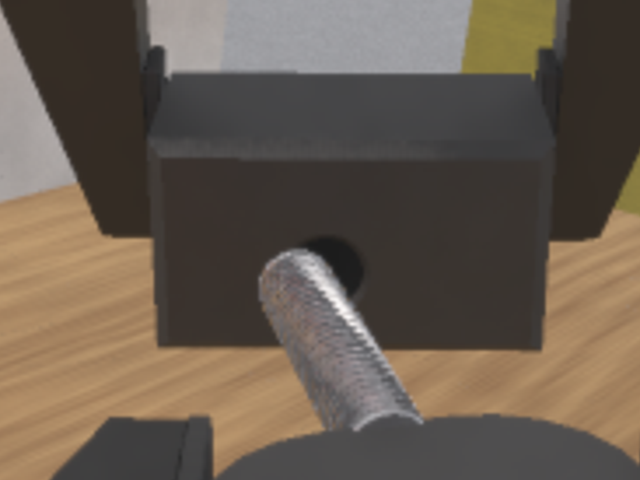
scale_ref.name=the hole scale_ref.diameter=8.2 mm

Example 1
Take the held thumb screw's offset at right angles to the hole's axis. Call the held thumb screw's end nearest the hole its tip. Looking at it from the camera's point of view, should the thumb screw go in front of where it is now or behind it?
behind

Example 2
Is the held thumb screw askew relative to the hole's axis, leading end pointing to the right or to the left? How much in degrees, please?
15 degrees left

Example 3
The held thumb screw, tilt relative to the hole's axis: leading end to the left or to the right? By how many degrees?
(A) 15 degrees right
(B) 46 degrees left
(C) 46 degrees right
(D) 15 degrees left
D

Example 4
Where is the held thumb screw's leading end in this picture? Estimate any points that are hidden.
(294, 284)

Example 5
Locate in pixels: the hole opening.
(326, 275)

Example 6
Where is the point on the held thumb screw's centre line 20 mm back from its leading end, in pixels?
(344, 373)

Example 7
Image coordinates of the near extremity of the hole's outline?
(328, 240)

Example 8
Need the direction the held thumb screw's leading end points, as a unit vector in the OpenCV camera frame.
[-0.22, -0.38, 0.90]

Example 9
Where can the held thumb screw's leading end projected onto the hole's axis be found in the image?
(324, 320)

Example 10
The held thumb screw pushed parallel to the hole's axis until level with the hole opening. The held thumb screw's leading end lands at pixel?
(298, 240)

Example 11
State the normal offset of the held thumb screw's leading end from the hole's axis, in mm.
5.1
